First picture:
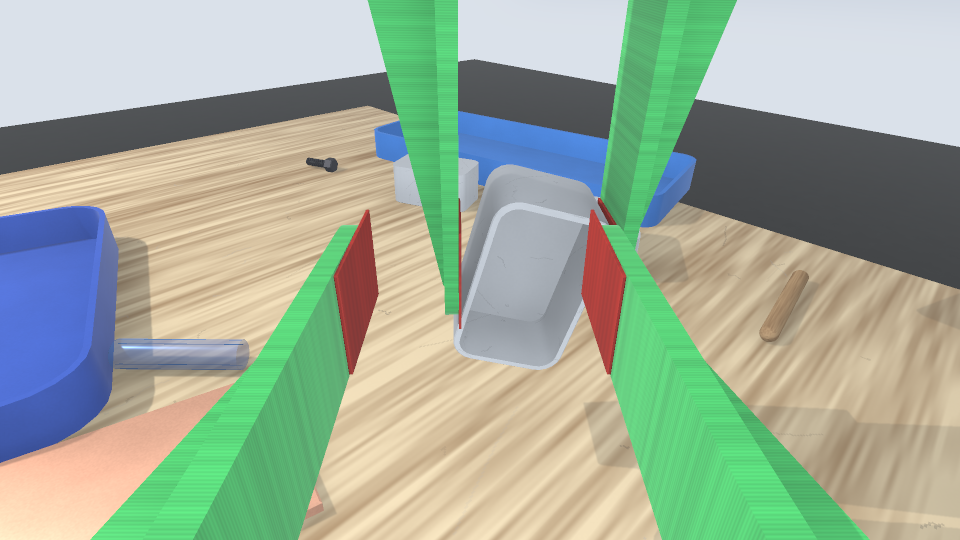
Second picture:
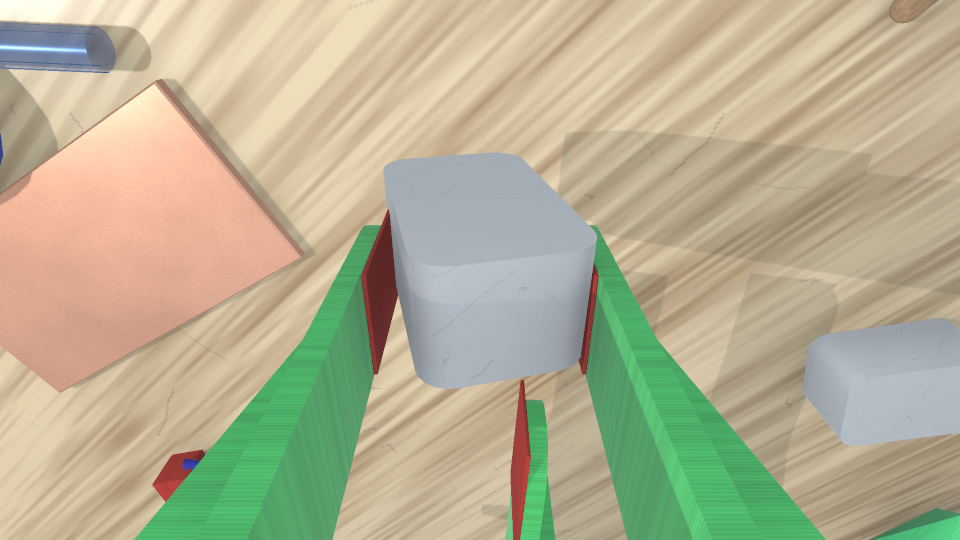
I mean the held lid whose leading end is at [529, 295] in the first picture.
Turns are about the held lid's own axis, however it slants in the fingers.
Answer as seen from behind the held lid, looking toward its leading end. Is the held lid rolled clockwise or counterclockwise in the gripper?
counterclockwise
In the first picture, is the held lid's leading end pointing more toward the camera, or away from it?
toward
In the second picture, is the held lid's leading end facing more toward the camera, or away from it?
away
